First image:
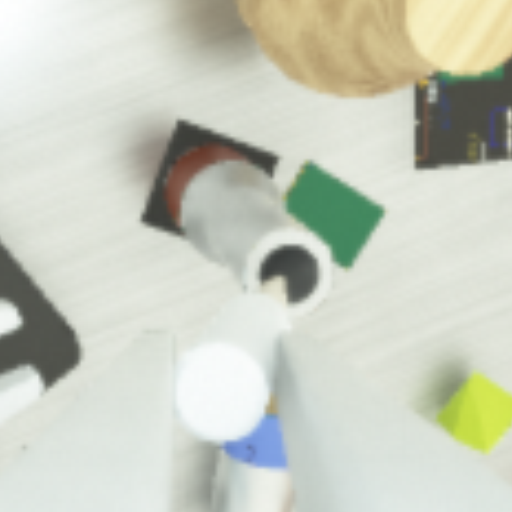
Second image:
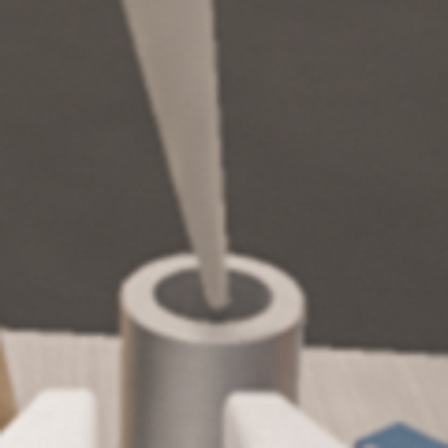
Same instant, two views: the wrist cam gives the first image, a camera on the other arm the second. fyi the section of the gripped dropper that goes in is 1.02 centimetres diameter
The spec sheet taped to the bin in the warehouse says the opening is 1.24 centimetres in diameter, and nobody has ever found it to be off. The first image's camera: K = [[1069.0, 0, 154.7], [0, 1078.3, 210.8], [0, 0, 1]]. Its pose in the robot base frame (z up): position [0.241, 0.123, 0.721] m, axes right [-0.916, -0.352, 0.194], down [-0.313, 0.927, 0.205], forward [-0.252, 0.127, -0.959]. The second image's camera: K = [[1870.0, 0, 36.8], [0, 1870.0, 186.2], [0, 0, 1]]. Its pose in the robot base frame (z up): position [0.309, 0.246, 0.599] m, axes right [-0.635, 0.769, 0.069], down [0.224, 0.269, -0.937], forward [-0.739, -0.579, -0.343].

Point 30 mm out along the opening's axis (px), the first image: [326, 314]
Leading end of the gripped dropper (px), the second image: [218, 301]
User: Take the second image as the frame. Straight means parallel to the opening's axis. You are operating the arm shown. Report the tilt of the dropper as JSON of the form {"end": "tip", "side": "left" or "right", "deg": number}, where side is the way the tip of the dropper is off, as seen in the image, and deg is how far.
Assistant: {"end": "tip", "side": "right", "deg": 9}
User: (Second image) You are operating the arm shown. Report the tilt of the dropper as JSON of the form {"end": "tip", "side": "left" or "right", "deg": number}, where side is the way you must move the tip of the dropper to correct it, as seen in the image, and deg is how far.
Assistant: {"end": "tip", "side": "left", "deg": 9}
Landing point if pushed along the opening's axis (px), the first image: [279, 280]
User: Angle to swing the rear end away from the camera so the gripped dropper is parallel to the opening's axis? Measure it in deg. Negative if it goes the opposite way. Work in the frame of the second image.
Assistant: 15
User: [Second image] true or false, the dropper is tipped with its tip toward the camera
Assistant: false
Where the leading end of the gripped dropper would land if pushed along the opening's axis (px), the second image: [218, 305]
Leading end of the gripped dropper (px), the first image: [279, 280]
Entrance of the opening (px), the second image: [212, 294]
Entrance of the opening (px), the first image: [289, 274]
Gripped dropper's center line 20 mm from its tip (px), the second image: [192, 146]
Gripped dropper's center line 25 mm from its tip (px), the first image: [269, 300]
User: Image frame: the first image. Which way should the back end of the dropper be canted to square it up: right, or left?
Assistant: It should be canted right.
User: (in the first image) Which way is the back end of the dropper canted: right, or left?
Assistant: It's canted left.
